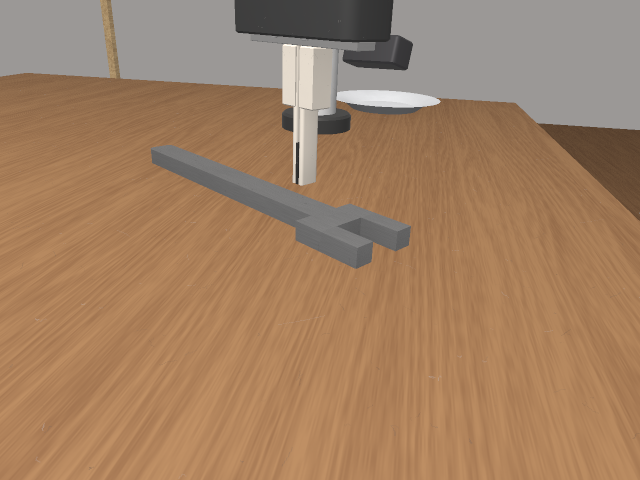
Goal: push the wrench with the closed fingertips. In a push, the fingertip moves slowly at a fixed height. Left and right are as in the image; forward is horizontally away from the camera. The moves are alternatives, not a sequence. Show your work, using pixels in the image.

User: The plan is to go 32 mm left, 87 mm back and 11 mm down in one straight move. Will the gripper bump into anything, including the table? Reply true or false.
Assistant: Path of the gripper's tip: (304, 182) to (254, 233)
Height above the table: 8 mm to -3 mm
After 31 mm, a finger hits the wrench at (284, 188).
Answer: true

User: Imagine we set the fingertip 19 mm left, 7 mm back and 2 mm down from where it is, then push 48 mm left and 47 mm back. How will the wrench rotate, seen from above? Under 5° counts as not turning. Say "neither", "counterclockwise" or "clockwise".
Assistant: Center of mass: (257, 193)
Path: (280, 186) to (211, 204)
Looking along the push, its line passes 5 mm right of the center of mass.
Pushing on the right turns it counterclockwise.
Answer: counterclockwise

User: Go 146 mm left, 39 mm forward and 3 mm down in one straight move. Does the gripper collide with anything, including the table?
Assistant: Path of the gripper's tip: (304, 182) to (144, 166)
Height above the table: 8 mm to 5 mm
After 52 mm, a finger hits the wrench at (240, 171).
Answer: Yes.
